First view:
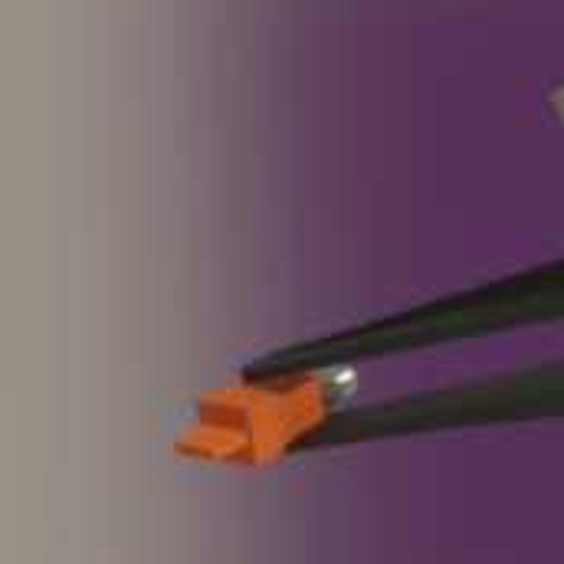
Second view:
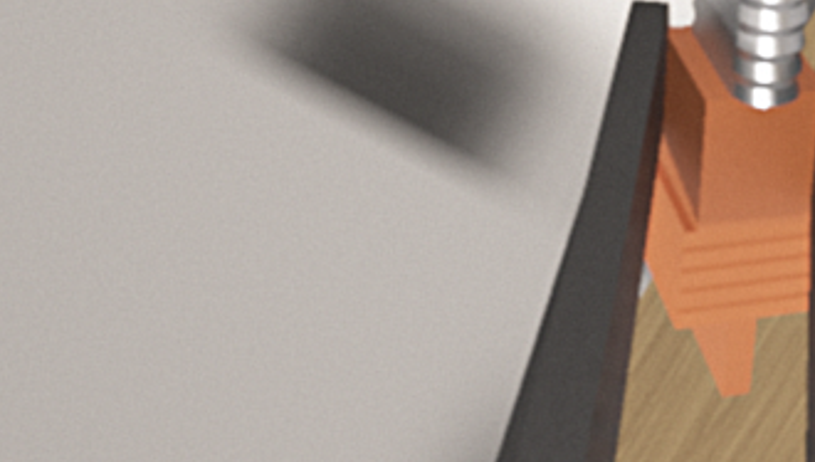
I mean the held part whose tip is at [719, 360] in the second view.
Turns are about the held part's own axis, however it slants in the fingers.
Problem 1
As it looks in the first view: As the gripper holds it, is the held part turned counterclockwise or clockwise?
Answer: Clockwise

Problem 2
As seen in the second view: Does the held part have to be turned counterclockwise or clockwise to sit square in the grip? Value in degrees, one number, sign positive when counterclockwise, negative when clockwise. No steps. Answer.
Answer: -20

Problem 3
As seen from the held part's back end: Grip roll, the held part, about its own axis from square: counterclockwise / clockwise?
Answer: Counterclockwise

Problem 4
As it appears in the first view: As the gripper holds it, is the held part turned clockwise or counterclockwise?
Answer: Clockwise
